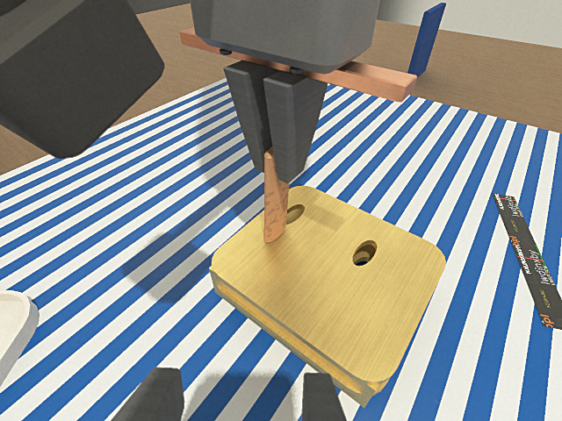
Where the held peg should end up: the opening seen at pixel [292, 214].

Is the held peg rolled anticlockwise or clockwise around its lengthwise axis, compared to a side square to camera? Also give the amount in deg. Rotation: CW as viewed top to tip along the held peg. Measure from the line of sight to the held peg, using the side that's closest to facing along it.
Clockwise, 35 degrees
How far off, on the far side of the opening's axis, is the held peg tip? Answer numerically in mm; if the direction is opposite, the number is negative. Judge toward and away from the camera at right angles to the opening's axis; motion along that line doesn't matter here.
-18.4
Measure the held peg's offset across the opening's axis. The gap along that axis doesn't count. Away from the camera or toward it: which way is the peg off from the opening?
toward
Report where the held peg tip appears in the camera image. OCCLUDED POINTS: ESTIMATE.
(275, 233)
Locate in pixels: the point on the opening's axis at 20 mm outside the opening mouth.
(293, 191)
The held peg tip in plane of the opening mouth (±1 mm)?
Yes
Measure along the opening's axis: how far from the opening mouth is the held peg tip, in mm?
0.3 mm
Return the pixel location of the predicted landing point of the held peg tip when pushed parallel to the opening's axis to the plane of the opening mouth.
(275, 233)
